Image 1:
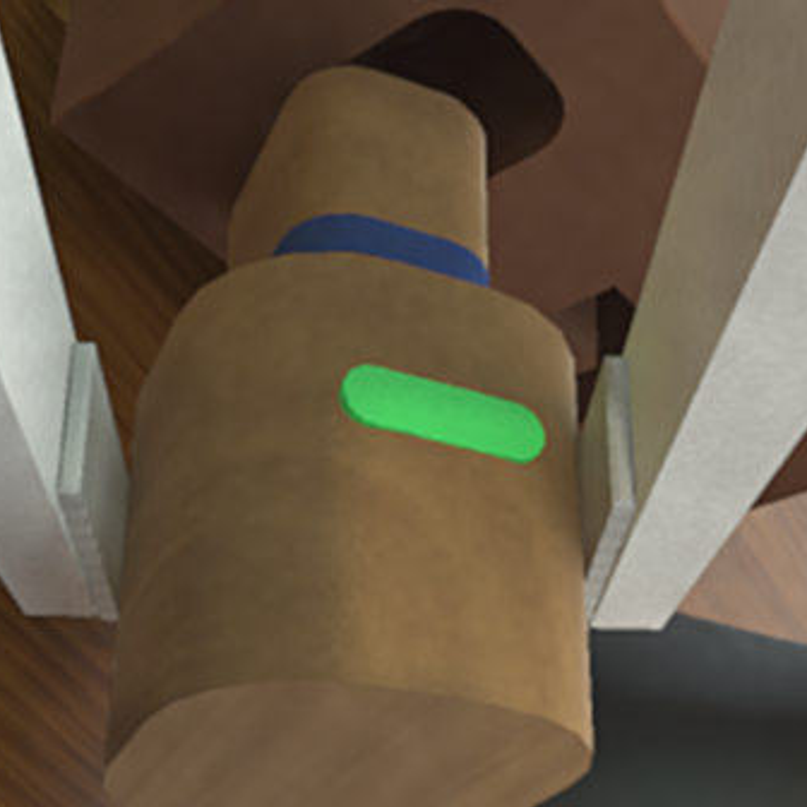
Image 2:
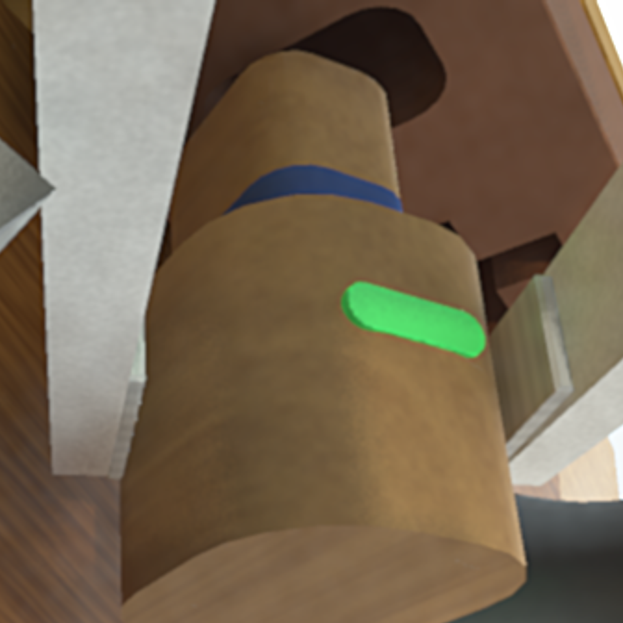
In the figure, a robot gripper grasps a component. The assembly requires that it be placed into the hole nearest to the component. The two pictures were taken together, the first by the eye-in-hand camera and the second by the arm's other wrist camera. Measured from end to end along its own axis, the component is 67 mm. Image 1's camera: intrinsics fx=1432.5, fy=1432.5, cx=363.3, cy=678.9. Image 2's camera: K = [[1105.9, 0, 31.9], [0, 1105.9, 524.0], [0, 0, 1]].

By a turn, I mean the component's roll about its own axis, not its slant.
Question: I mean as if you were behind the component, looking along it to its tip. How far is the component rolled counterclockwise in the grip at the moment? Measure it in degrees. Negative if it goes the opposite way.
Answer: -22

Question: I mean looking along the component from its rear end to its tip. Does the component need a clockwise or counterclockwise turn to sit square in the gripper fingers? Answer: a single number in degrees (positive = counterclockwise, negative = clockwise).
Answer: 22

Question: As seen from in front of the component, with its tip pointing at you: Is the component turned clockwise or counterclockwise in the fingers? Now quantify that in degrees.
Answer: Counterclockwise, 22°
